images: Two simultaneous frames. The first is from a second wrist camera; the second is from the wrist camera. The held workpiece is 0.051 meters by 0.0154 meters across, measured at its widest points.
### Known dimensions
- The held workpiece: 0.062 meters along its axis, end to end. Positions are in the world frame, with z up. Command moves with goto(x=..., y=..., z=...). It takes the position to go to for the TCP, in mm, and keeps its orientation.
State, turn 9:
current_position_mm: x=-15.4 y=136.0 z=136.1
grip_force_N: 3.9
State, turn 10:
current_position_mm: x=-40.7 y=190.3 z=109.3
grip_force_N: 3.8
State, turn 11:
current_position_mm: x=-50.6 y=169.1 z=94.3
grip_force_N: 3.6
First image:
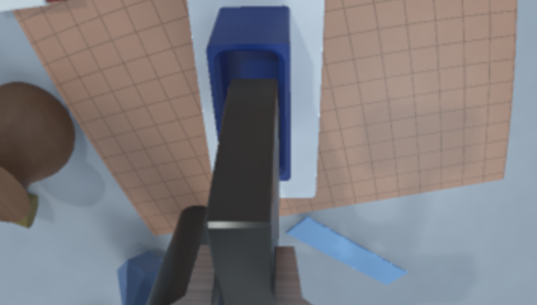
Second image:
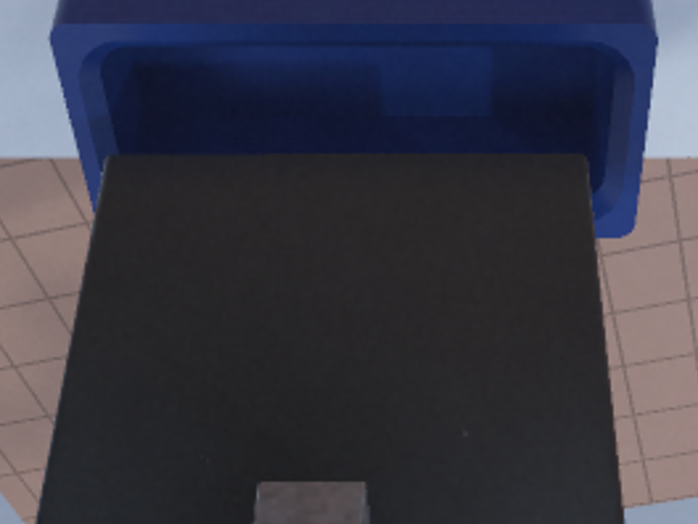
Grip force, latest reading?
3.6 N

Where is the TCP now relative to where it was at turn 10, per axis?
x=-9.9 y=-21.2 z=-15.0

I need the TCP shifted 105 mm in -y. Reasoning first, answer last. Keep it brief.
Now at x=-50.6 y=169.1 z=94.3
Move by x=0.0 y=-105.0 z=0.0
x: -50.6 + 0.0 = -50.6
y: 169.1 - 105.0 = 64.1
z: 94.3 + 0.0 = 94.3
Answer: goto(x=-50.6, y=64.1, z=94.3)

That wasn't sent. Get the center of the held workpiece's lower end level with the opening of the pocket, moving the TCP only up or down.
goto(x=-50.6, y=169.1, z=85.3)
